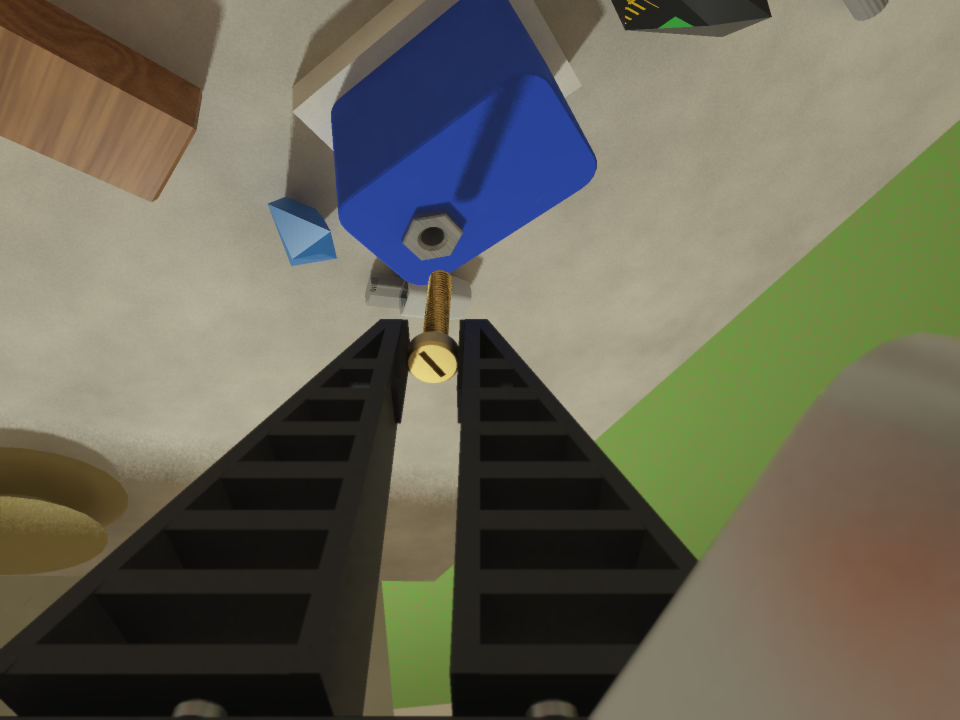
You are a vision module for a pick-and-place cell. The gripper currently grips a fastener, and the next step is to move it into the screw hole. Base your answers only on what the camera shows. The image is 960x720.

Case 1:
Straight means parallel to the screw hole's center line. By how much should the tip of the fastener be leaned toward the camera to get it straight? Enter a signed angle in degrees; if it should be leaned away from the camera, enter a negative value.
14°
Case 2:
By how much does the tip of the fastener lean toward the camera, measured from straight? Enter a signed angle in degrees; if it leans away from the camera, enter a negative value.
-14°
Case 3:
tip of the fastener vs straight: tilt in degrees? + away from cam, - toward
+14°
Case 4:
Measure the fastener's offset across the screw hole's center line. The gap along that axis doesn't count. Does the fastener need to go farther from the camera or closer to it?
Closer to the camera, by 4 mm.
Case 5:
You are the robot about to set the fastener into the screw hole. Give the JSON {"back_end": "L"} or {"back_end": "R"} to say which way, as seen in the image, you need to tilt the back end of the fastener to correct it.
{"back_end": "R"}
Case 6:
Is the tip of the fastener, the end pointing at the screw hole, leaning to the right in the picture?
Yes
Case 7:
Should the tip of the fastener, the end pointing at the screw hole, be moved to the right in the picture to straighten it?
No
